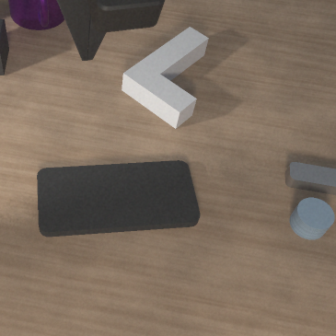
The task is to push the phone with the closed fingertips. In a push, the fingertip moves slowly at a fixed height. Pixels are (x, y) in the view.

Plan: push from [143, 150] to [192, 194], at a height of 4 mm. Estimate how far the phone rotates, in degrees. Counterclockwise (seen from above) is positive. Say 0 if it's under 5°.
-24
